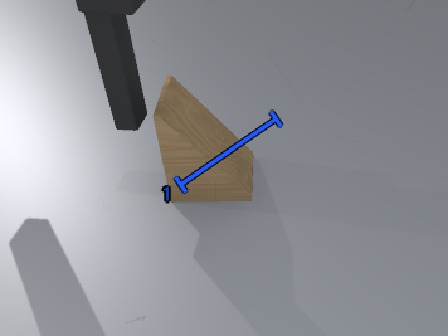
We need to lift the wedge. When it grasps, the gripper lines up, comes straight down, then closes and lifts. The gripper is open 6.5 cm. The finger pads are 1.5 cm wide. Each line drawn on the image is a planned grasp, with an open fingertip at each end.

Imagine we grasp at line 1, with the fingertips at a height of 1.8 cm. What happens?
It slips out as the fingers close.
